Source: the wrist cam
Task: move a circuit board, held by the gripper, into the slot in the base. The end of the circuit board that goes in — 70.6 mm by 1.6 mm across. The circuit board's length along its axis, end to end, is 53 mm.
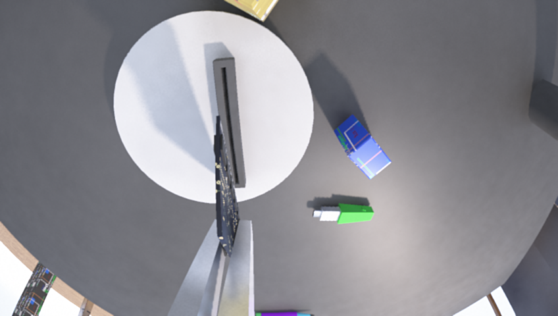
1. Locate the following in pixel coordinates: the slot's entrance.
[229, 132]
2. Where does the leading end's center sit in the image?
[228, 165]
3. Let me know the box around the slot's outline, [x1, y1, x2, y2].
[221, 68, 238, 182]
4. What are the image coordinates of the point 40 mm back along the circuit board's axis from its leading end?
[232, 236]
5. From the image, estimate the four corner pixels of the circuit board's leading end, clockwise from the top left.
[216, 117], [220, 117], [236, 196], [234, 197]
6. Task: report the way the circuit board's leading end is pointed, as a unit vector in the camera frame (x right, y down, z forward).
[-0.17, -0.77, 0.61]
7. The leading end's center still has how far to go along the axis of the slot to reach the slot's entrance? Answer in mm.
12.0 mm
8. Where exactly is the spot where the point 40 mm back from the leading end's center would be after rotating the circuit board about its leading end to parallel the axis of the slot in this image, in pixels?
[216, 220]
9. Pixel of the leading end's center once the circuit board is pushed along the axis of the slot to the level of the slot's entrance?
[231, 154]
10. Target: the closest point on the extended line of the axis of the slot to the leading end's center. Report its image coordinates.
[226, 142]
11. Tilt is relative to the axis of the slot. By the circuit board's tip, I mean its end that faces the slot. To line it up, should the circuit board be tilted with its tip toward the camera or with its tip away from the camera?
Tilt it 16.1° with its tip away from the camera.
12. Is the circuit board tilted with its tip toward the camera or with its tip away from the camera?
It's tilted 16.1° with its tip toward the camera.
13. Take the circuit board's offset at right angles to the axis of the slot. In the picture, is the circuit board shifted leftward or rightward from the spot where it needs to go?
It's shifted rightward.
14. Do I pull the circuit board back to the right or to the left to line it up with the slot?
left
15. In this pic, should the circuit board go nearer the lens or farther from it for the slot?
Nearer
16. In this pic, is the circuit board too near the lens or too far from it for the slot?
Too far
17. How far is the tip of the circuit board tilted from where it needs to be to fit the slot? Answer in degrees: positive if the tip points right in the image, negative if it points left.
-13.0°
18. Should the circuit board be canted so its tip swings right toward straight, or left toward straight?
Right
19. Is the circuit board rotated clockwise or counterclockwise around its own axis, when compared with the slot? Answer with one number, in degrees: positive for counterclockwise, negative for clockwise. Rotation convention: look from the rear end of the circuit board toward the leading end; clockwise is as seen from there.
-0.9
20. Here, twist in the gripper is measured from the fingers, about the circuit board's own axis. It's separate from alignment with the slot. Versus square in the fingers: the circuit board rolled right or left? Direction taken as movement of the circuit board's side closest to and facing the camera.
Right
